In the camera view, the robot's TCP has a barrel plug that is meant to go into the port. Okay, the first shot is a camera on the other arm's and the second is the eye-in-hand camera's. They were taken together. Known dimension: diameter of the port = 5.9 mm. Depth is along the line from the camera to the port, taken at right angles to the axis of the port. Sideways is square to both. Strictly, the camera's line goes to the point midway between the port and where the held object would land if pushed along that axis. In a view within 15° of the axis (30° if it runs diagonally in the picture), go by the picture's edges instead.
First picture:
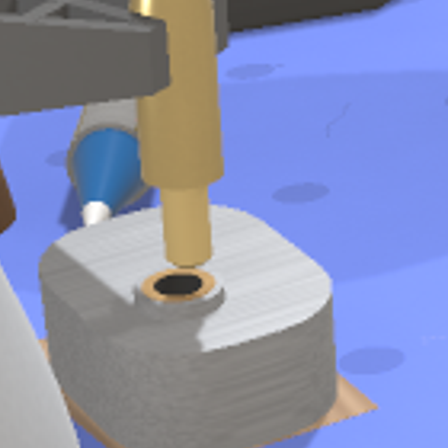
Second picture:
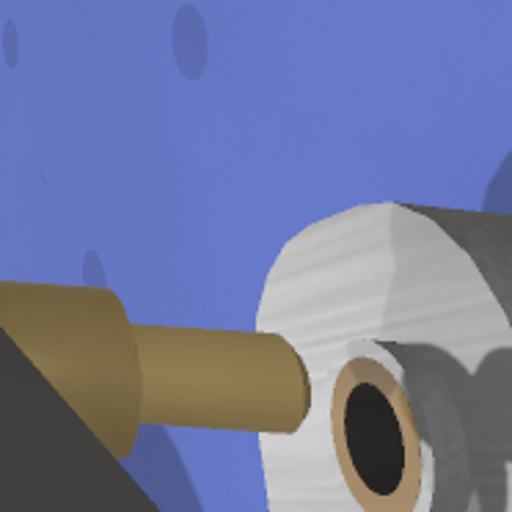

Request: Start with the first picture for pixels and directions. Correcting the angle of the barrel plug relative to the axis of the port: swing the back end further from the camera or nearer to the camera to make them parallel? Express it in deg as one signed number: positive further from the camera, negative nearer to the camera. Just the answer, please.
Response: -2.6
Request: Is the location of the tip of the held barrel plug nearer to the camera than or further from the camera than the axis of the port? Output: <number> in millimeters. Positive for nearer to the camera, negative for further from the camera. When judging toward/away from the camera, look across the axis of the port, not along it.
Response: 2.1
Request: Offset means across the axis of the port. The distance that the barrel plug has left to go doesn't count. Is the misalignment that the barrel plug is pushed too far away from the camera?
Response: No
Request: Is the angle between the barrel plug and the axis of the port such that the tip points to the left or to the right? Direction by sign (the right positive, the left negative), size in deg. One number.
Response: -1.1
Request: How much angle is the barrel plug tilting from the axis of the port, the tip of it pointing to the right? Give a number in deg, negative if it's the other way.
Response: -1.1
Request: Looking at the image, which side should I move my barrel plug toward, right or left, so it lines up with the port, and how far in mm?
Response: Left, 1.5 mm
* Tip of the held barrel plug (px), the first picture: (189,262)
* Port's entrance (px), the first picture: (178,285)
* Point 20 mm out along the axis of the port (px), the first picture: (163,128)
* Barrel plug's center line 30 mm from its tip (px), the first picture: (171,14)
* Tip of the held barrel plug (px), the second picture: (294,383)
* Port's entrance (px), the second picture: (373,438)
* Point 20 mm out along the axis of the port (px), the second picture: (33,400)
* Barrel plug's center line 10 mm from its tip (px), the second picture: (127,372)
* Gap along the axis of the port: 3.9 mm
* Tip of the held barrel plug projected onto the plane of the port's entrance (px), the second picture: (359,391)
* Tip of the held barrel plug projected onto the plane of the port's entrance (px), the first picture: (192,292)
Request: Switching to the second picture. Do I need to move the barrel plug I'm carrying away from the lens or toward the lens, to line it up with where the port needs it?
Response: I need to move it toward the lens.
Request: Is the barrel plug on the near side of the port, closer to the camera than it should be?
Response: No
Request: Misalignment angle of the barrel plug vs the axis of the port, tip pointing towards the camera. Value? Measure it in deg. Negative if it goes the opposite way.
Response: 1.8
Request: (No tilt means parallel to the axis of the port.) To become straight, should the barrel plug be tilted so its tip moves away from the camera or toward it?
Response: It should be tilted so its tip moves away from the camera.
